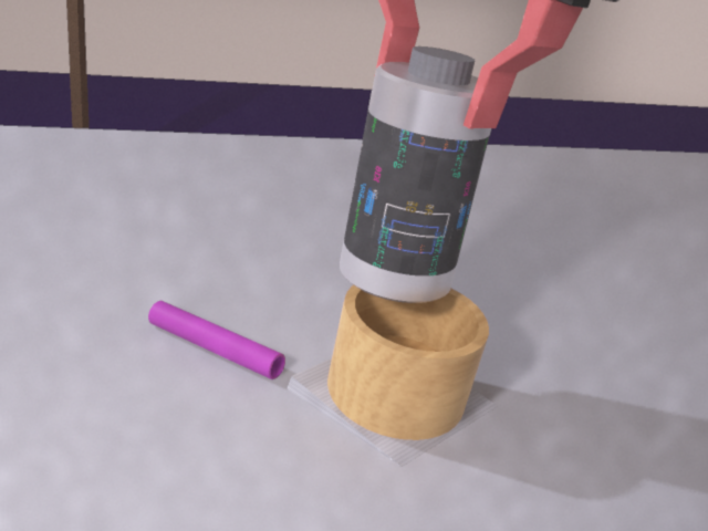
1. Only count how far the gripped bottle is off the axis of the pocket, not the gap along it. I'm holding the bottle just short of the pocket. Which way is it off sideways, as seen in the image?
Left.

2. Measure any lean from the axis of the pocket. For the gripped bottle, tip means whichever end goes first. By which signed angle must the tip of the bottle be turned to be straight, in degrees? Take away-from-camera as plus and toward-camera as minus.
+5°

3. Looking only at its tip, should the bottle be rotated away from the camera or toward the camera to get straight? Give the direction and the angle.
Away from the camera, 5°

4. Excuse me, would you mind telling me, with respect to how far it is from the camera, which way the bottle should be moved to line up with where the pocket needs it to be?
Nearer the camera
